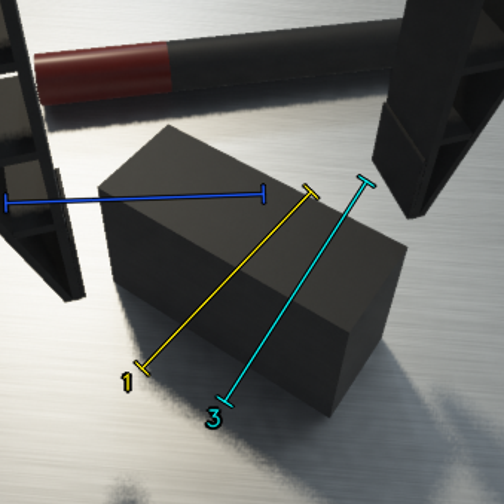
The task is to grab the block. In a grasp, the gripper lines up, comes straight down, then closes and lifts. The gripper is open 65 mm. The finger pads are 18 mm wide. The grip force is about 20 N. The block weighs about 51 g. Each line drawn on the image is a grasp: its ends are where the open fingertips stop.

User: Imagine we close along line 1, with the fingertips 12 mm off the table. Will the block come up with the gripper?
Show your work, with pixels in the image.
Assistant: Open fingertips: [142, 368] and [311, 191]
Way in: clear.
The fingers overlap it by 24 mm from their tips.
Width at the pads: 25 mm
Once gripped, the pads press on it head-on.
Weight: about 51 g
Center of mass: [246, 265], 4 mm horizontally from the middle of where it's gripped
The pads can hold that.
Answer: Yes
